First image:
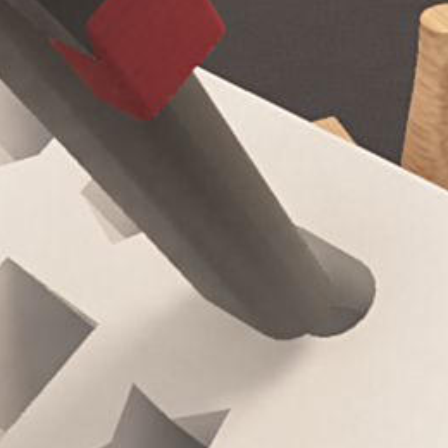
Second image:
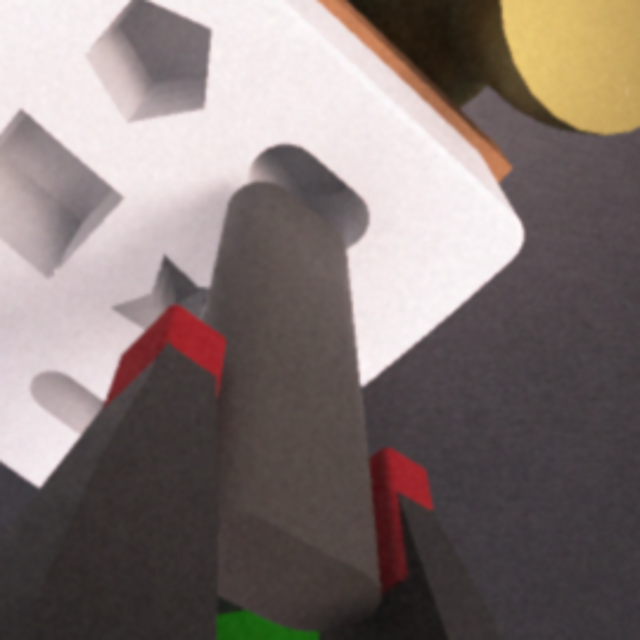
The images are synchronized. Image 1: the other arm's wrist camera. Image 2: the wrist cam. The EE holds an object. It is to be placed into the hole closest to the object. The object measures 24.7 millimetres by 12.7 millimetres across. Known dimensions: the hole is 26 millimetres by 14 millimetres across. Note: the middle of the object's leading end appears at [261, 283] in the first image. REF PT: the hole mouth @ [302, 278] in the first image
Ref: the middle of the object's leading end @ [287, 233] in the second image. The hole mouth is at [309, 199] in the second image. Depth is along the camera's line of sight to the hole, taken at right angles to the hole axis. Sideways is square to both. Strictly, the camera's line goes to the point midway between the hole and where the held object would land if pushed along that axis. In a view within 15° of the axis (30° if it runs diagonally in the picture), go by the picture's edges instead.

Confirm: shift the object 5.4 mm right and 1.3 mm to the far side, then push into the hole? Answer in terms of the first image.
Yes. It's already straight, so go ahead.
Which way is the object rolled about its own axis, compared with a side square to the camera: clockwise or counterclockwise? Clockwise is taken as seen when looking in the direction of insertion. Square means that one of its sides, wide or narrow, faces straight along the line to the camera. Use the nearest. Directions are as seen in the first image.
counterclockwise
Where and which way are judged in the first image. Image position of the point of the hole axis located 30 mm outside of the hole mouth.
[216, 156]
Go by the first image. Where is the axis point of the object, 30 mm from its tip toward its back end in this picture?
[159, 155]
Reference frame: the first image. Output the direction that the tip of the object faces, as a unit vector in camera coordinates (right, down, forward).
[0.27, 0.39, 0.88]
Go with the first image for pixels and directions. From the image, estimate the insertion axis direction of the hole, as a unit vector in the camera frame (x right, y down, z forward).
[0.27, 0.39, 0.88]
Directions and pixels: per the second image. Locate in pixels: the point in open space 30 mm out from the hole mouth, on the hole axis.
[310, 281]
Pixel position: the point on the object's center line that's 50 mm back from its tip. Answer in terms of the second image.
[279, 413]
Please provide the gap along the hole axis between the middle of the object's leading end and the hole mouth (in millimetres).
6.5 mm
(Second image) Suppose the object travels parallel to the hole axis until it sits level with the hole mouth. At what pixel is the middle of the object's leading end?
[288, 217]
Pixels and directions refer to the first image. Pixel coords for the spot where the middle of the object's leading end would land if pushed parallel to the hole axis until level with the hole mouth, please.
[278, 305]
